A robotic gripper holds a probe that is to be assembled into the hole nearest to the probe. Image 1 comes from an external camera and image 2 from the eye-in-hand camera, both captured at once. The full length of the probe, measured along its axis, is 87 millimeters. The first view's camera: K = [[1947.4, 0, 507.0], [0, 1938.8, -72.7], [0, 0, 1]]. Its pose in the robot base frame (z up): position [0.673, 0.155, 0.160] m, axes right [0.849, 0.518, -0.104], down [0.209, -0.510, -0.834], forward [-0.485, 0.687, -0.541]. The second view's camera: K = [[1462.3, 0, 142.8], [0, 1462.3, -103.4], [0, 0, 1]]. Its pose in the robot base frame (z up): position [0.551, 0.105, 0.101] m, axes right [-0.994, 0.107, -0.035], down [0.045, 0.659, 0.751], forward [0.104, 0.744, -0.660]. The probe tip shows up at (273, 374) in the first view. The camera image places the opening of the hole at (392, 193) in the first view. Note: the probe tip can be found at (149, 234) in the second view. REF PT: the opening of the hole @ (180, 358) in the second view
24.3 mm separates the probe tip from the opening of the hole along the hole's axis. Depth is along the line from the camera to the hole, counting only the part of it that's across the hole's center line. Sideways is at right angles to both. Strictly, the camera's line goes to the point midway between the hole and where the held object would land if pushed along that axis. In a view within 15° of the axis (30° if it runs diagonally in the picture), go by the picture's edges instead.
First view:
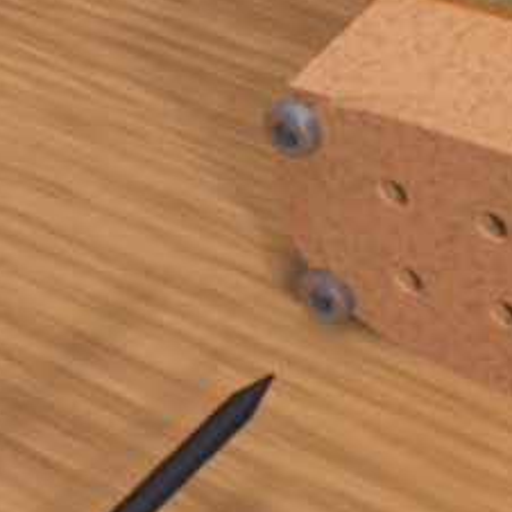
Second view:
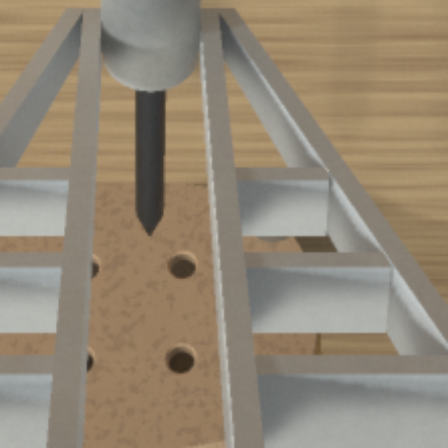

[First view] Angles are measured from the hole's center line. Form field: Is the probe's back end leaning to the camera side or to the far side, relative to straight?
The back end leans 6° to the far side.

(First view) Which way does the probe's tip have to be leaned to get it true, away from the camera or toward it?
Away

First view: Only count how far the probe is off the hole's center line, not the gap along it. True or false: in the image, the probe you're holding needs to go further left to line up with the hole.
True

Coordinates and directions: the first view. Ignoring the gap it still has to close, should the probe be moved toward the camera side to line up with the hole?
Yes

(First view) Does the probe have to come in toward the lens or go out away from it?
in

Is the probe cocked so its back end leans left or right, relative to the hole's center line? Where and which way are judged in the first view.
Left
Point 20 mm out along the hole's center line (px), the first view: (280, 313)
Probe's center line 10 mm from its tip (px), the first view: (203, 442)
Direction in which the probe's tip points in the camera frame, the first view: [0.60, -0.52, 0.61]
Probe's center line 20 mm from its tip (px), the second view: (150, 131)
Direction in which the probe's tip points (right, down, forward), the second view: [0.00, 0.70, 0.72]
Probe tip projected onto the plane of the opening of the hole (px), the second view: (169, 328)
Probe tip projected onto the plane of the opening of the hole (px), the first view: (408, 224)
